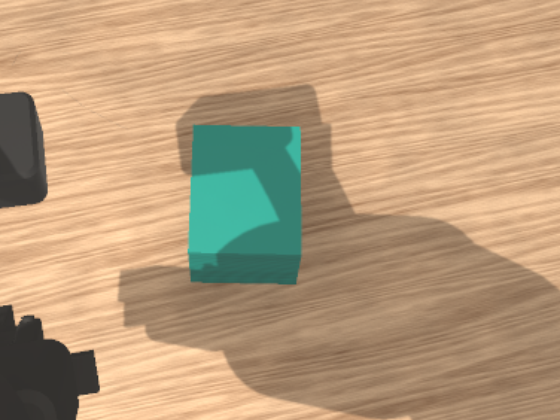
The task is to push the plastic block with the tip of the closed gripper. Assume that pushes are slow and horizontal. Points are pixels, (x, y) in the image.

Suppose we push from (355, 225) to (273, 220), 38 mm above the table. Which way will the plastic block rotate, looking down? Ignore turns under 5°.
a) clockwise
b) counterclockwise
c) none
a

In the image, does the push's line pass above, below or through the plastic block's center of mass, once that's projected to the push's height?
Below it

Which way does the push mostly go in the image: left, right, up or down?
left
